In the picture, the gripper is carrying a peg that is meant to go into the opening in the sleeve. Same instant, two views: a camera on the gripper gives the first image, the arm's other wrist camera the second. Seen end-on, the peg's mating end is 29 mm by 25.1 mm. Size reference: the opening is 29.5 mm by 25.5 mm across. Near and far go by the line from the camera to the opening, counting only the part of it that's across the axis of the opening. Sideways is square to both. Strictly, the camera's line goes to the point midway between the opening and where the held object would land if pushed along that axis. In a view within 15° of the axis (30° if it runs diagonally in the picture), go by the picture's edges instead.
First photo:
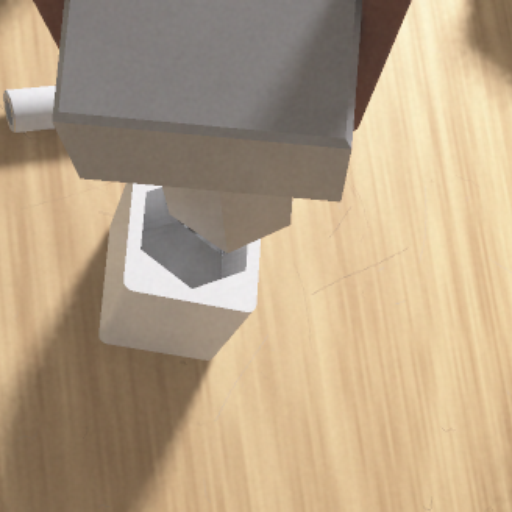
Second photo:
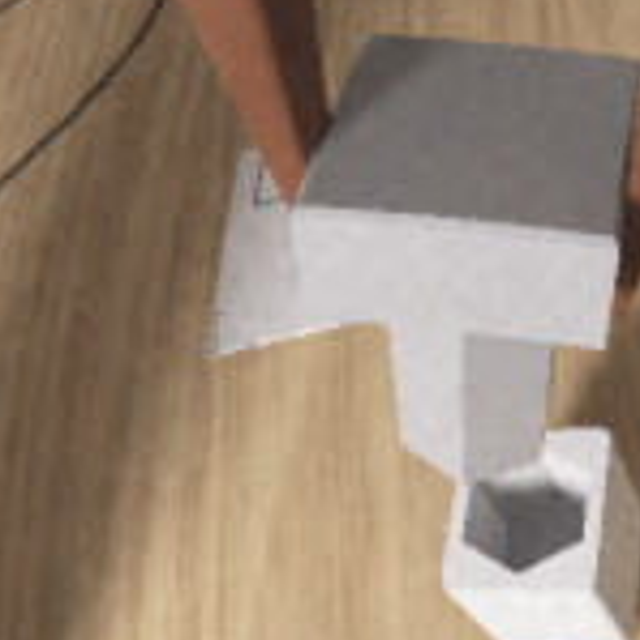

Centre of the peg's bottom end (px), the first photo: (233, 186)
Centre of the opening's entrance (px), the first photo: (196, 231)
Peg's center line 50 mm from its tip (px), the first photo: (221, 61)
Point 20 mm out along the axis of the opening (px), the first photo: (218, 192)
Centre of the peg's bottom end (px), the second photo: (477, 419)
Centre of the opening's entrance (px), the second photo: (525, 507)
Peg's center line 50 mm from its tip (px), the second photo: (478, 220)
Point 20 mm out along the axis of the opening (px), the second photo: (495, 463)
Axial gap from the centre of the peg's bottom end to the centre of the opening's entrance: 30.4 mm
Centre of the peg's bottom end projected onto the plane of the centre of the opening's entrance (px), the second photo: (525, 492)
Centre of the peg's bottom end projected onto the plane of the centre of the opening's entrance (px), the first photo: (197, 246)
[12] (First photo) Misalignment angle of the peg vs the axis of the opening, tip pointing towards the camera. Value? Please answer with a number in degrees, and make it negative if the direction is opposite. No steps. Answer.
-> -14
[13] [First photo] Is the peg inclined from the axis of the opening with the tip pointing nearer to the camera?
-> No
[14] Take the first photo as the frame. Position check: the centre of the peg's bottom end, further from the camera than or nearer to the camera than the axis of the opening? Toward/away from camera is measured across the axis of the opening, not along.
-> Nearer
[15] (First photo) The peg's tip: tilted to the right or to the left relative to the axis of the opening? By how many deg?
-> Right, 13°
